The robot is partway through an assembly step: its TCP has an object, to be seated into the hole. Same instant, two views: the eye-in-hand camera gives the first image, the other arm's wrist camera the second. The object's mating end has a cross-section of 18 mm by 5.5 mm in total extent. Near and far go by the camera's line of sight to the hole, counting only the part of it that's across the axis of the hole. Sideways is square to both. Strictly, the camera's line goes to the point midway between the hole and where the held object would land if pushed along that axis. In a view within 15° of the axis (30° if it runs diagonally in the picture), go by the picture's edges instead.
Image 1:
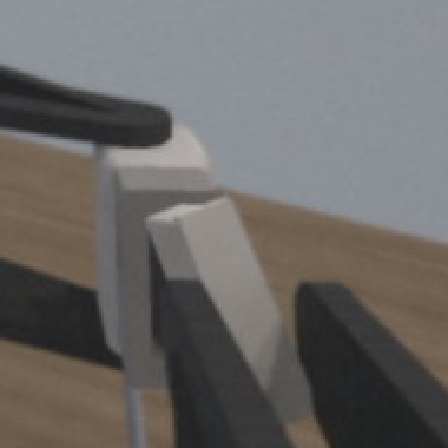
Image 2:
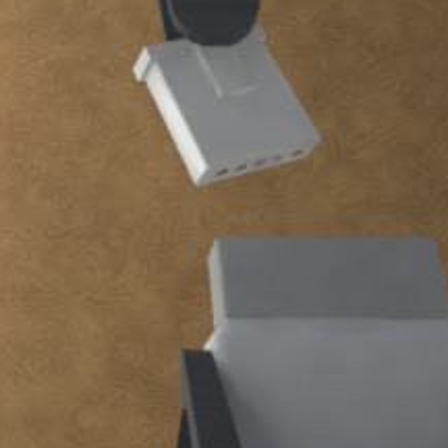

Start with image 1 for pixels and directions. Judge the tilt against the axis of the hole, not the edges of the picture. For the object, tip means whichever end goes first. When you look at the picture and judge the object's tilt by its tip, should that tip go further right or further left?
The tip should go further right.

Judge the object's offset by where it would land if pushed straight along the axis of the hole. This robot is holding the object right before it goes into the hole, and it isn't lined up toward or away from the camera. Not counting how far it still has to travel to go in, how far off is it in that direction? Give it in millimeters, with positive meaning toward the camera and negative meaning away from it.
+4.5 mm

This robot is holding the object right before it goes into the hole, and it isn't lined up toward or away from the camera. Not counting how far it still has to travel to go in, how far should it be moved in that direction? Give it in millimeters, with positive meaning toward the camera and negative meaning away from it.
-4.5 mm

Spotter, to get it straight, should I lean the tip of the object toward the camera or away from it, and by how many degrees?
Toward the camera, 17.6°

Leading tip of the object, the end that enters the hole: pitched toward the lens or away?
Away

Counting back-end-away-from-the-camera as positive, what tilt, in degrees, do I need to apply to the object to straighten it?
17.6 degrees

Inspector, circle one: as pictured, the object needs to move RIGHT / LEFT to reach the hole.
Left

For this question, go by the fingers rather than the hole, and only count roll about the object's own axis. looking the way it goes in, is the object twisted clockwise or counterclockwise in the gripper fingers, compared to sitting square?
counterclockwise

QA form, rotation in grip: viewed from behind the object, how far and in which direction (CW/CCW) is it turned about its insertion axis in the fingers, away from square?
18.6° CCW

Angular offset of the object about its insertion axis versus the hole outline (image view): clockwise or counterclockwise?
counterclockwise
